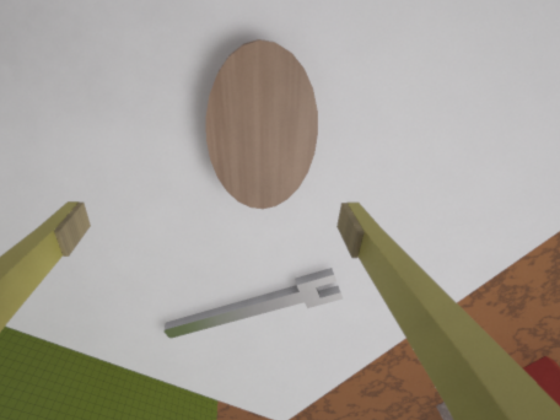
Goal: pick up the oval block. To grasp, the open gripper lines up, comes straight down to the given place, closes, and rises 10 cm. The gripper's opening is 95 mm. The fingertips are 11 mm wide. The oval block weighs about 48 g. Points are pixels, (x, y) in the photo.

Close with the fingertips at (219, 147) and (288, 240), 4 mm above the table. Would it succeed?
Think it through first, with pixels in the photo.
Way in: a finger hits the oval block at (224, 147).
Answer: No
